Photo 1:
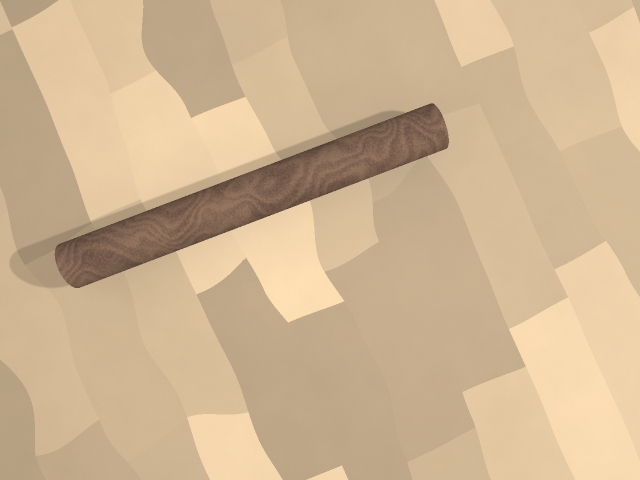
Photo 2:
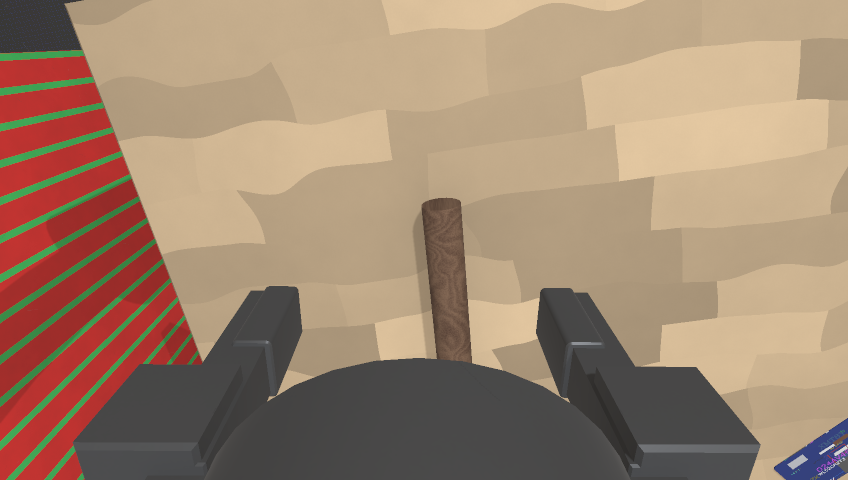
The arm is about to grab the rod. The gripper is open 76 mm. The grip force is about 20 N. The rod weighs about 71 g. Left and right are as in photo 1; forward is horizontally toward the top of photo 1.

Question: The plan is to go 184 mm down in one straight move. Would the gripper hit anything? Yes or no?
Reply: No
